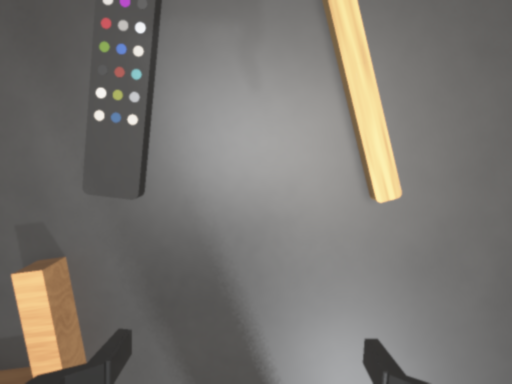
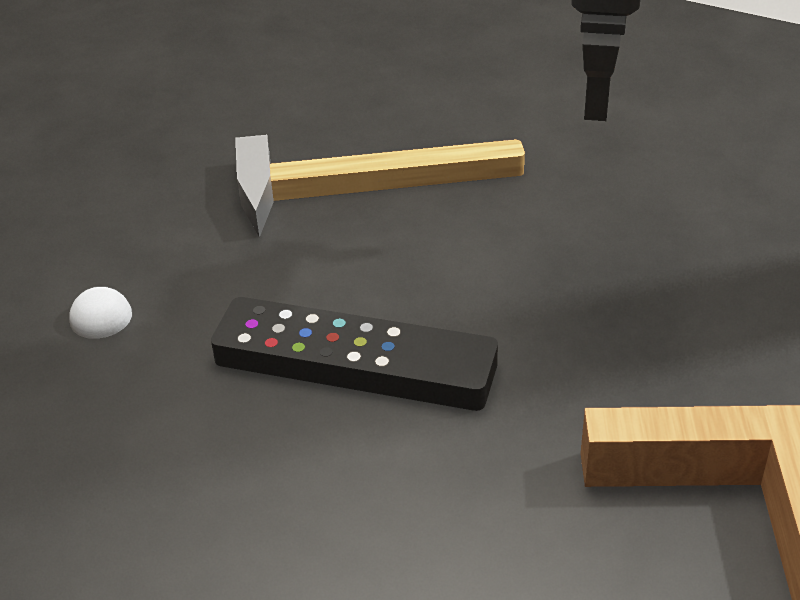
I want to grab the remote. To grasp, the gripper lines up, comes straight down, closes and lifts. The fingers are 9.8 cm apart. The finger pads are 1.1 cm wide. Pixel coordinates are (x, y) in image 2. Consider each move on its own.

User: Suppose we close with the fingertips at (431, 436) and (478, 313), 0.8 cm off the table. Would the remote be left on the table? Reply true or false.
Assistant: false

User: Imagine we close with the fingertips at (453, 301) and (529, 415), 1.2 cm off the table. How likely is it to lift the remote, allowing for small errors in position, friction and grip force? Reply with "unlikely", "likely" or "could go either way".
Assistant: unlikely

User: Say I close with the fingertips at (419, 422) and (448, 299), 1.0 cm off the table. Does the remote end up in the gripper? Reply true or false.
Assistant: true
